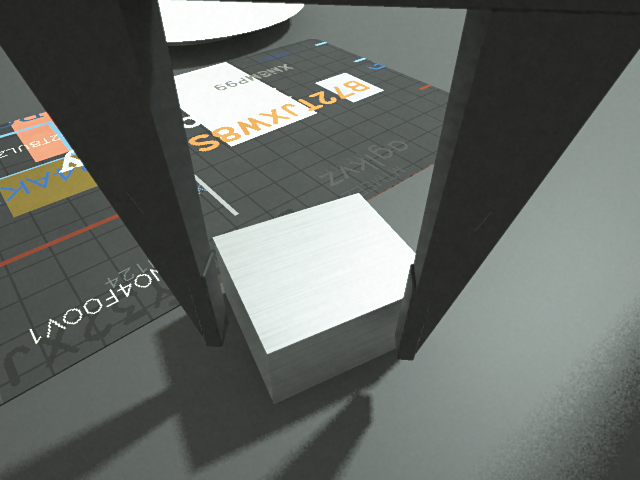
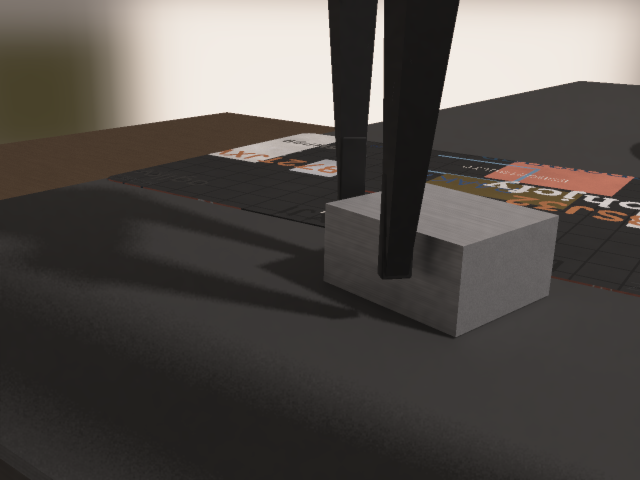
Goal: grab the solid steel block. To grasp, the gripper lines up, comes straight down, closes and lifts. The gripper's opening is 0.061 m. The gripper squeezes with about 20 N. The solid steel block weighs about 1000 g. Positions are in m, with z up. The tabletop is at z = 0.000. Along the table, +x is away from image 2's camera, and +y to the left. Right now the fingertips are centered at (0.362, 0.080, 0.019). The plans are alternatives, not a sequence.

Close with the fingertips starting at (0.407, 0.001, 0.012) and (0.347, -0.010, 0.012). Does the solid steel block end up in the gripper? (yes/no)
no

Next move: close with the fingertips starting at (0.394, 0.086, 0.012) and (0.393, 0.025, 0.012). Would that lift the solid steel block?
No.

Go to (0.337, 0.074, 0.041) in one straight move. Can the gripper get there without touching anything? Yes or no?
No

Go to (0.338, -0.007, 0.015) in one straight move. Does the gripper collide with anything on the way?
Yes
